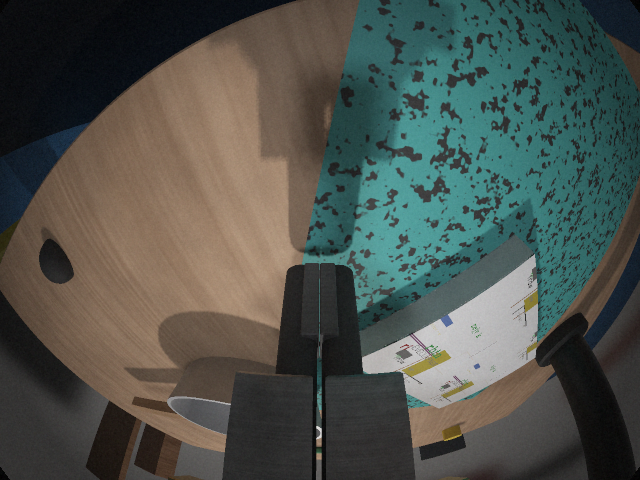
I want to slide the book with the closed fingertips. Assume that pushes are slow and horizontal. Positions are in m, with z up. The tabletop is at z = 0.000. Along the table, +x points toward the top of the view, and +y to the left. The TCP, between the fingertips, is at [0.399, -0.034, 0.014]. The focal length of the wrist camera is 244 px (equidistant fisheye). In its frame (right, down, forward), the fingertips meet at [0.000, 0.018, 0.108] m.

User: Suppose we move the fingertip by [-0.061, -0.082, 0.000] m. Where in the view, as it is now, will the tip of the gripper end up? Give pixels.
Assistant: [441, 342]

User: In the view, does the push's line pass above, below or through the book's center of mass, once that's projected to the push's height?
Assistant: Through it

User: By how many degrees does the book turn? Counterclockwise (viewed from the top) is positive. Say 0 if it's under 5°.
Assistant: 0

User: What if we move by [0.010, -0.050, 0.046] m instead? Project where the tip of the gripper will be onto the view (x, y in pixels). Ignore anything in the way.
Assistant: [472, 344]

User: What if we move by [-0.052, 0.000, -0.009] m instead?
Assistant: [319, 332]
